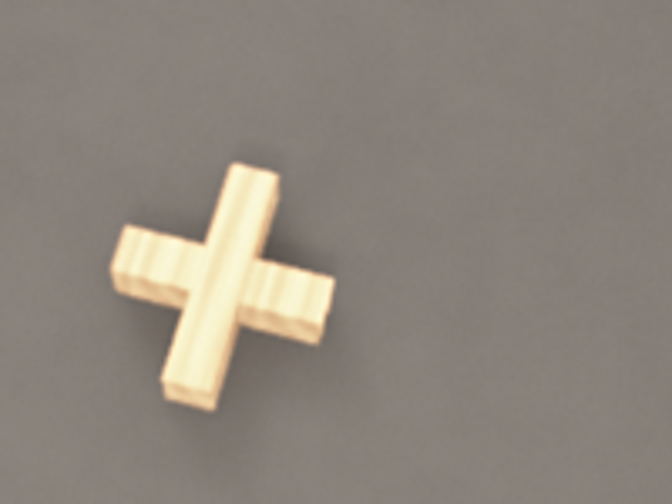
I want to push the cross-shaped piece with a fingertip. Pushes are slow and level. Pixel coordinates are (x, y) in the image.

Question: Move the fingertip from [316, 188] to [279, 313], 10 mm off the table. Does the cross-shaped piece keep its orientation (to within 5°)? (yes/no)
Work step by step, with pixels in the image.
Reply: In the image, it goes mostly down.
The center of mass is at [222, 285].
The push's line passes right of the center of mass.
Pushing down, right of the center of mass, turns it clockwise.
Answer: no
